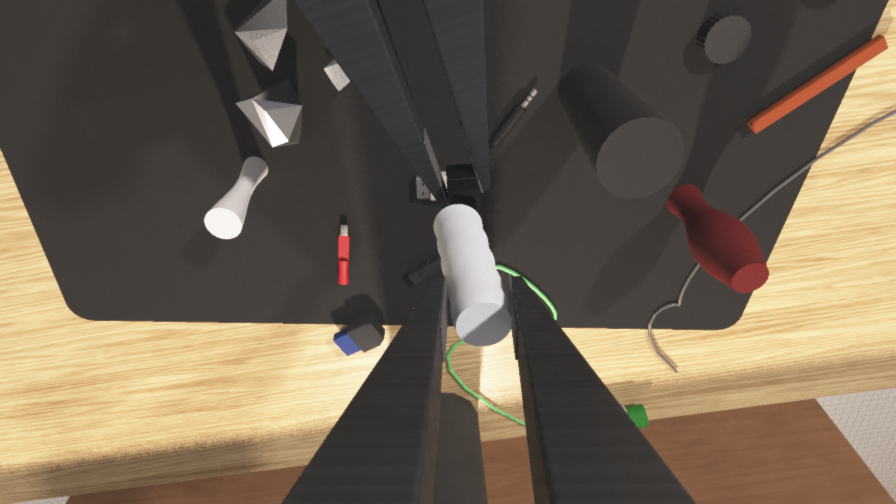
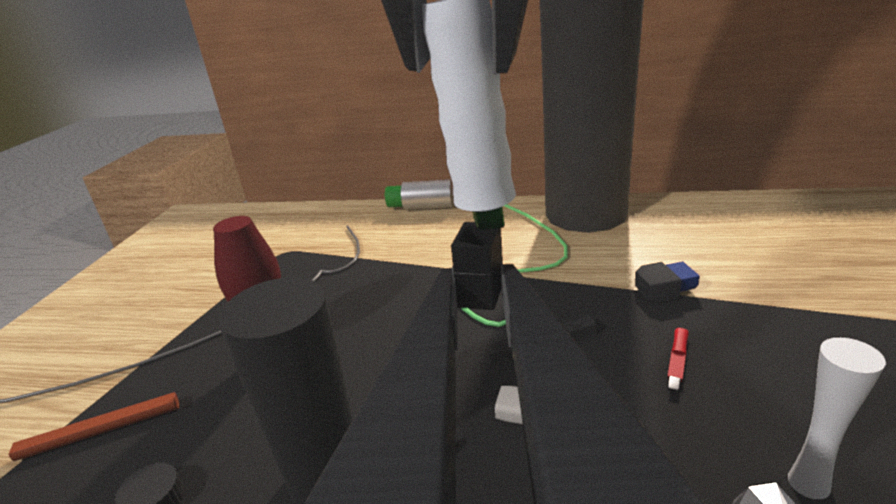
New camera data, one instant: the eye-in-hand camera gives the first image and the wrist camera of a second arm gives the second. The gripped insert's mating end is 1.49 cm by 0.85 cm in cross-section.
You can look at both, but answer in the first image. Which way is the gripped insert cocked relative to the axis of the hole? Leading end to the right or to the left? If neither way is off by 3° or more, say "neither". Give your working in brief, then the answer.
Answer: Leading end at (455, 215)
50 mm back along its center line: (474, 290)
If it were straight, that would be at (463, 291)
The difference has a component of 11.6 px to the right
At about 2.82 px/mm, that's 11.6 / 2.82 = 4.1 mm
Its back end leans asin(4.1 / 50) = 5° that way, so its leading end points to the left
So: Left
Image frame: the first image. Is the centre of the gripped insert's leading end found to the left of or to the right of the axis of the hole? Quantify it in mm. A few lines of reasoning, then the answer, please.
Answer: Leading end at (455, 215), hole at (464, 210)
Gap along the axis ≈ 4.8 mm
Pushed straight in, it lands at (454, 209)
Its miss has a component of 10.1 px to the left
Scale that way ≈ 2.3 px/mm
Offset = 10.1 / 2.3 = 4.4 mm
So: 4.4 mm left
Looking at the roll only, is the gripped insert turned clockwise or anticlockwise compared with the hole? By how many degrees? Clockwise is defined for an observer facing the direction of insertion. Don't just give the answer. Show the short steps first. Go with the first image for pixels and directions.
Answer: Across its leading end, its midline runs from (446, 219) to (463, 211)
Matched to the hole, that would run from (445, 216) to (464, 214)
So it's rolled about 23° anticlockwise
So: 23° anticlockwise
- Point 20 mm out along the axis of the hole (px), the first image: (468, 236)
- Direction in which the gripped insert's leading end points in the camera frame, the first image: [-0.13, -0.58, 0.80]
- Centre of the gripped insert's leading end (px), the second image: (488, 222)
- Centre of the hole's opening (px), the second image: (476, 233)
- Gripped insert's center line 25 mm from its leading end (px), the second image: (477, 148)
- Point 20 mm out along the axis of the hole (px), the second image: (472, 177)
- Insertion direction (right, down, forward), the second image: [0.09, 0.89, 0.45]
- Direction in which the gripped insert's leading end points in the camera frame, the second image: [0.17, 0.89, 0.43]
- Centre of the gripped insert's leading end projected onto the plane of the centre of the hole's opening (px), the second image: (489, 235)
